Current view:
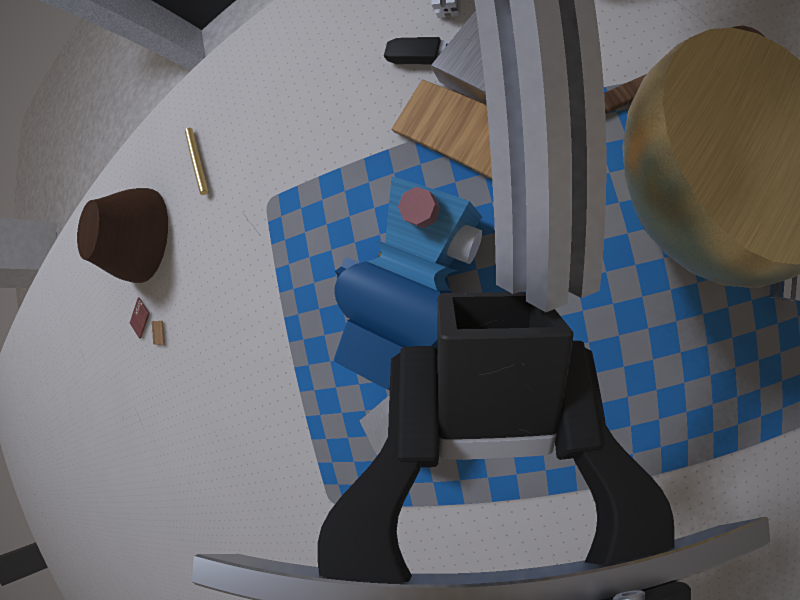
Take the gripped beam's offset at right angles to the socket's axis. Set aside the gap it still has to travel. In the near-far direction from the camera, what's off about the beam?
It's too far from the camera.

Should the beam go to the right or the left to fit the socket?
It should go to the left.

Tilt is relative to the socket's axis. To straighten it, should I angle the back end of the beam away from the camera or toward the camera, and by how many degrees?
Away from the camera, 7 degrees

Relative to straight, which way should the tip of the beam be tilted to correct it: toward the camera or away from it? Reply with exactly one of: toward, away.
toward

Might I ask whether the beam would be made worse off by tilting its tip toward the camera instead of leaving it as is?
No

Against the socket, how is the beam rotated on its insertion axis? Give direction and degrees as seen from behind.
Anticlockwise 28°

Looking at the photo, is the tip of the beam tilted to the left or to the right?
To the right.
